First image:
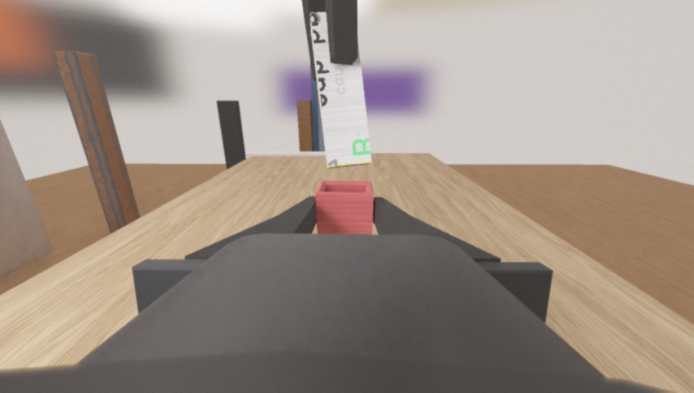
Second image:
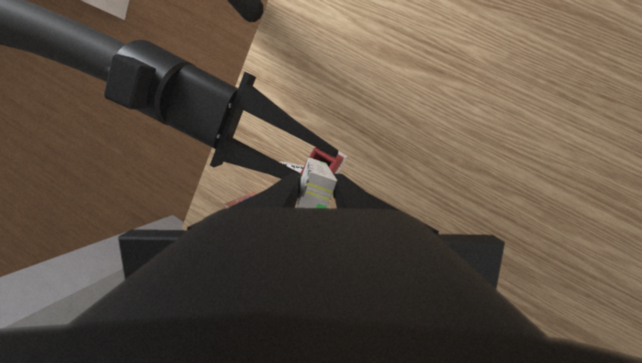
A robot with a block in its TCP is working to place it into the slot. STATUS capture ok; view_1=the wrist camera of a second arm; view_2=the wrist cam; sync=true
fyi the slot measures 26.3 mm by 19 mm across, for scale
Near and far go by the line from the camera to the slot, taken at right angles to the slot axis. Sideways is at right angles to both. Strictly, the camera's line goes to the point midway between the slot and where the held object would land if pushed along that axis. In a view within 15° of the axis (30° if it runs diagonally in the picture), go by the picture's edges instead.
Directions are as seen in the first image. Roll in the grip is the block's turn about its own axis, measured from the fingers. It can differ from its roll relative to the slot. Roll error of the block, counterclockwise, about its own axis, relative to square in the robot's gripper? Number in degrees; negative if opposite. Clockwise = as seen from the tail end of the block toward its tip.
-19

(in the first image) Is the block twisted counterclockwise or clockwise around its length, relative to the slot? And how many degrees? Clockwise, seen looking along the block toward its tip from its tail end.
Counterclockwise, 10°

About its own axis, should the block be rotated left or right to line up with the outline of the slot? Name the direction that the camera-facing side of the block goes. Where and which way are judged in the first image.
Left

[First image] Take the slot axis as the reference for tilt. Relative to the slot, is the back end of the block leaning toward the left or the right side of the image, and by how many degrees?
Toward the left side, 7 degrees

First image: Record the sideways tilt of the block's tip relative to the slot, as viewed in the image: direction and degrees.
Right, 7°

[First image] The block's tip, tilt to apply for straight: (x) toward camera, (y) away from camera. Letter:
y
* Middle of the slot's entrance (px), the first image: (345, 186)
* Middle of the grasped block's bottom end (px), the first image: (348, 165)
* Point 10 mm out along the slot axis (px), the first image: (345, 170)
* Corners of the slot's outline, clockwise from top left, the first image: (326, 181), (366, 182), (366, 191), (322, 190)
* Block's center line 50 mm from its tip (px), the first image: (339, 83)
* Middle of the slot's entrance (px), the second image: (316, 169)
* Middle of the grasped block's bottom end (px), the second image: (312, 172)
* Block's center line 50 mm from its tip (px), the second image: (314, 183)
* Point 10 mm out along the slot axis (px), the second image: (314, 170)
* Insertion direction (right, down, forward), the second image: [0.25, -0.17, 0.95]
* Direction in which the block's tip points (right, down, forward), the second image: [-0.06, -0.19, 0.98]
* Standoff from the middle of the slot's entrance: 13 mm
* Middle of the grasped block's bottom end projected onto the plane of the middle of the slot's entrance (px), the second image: (316, 170)
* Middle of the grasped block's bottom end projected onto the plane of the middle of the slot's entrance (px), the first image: (348, 186)

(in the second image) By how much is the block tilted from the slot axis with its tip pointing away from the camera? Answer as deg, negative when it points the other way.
15

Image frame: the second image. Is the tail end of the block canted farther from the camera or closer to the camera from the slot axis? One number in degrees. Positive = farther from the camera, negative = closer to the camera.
-15
